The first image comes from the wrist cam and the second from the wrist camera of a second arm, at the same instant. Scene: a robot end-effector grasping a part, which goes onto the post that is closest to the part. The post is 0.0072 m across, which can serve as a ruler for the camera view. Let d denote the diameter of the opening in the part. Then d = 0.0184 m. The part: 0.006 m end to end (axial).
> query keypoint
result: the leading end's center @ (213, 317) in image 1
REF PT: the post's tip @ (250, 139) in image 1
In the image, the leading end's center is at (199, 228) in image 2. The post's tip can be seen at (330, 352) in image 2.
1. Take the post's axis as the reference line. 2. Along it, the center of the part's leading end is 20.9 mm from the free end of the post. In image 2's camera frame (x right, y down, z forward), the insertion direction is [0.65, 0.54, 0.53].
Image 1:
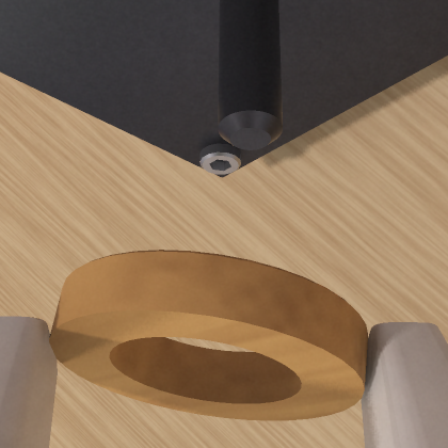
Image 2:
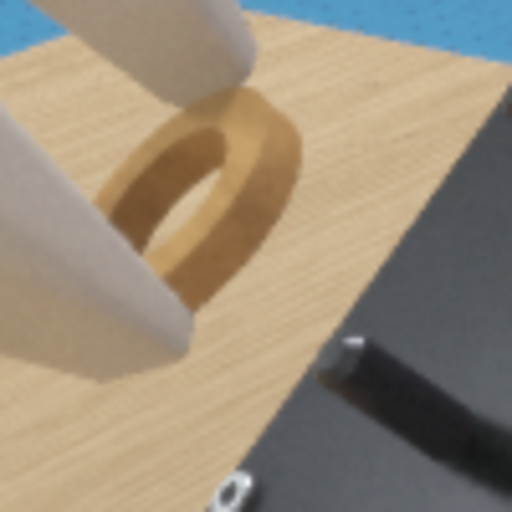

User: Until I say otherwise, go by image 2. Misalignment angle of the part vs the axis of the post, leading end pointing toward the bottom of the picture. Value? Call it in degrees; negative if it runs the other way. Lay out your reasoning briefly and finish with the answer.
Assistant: Leading end at (199, 228)
10 mm back along its center line: (133, 171)
If it were straight, that would be at (130, 181)
The difference has a component of 10.1 px toward the top of the picture
At about 9.68 px/mm, that's 10.1 / 9.68 = 1.0 mm
Its tail end leans asin(1.0 / 10) = 6° that way, so its leading end points toward the bottom of the picture
Answer: 6
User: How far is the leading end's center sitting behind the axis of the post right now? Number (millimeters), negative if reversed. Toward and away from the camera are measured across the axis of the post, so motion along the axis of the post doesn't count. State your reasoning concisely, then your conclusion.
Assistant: Image 2: leading end at (199, 228), post at (330, 352)
Image 1: leading end at (213, 317), post at (250, 139)
Let g be the gap along the axis, d the offset away from image 2's camera, and s the offset downward in image 2
s ≈ -2.9 mm
In image 2 it looks 18.9 mm out along the axis: 0.84 g + 0.54 d = 18.9
In image 1 it looks -3.8 mm across the axis (right is positive): -0.67 d + 0.74 s = -3.8
Solving: g = 20.9 mm, d = 2.5 mm
Answer: 2.5
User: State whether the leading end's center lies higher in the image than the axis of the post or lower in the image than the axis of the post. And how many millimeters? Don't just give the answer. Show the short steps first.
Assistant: Leading end at (199, 228), post at (330, 352)
Gap along the axis ≈ 20.9 mm
Pushed straight on, it lands at (336, 323)
Its miss has a component of 27.1 px toward the top of the picture
Scale that way ≈ 9.2 px/mm
Offset = 27.1 / 9.2 = 2.9 mm
Answer: higher, 2.9 mm
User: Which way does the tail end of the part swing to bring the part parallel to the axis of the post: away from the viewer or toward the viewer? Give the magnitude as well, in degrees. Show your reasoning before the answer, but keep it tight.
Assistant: If it were straight, the part would be seen about 61° from end-on
It's seen about 66° from end-on
Its tail end leans 66 - 61 = 5° away from the viewer, so its leading end points toward the viewer
Answer: toward, 5 degrees
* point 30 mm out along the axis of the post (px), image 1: (253, 410)
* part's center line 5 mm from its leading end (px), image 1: (205, 366)
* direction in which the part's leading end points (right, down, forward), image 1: [0.15, -0.86, 0.49]
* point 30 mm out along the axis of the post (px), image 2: (129, 215)
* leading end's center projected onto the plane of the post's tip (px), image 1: (216, 138)
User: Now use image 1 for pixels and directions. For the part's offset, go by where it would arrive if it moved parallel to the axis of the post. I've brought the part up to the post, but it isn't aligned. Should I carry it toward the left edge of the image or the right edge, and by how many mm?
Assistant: The right edge, 3.8 mm
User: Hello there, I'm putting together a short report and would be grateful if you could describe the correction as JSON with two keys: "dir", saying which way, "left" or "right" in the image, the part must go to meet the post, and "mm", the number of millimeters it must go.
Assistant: {"dir": "right", "mm": 3.8}
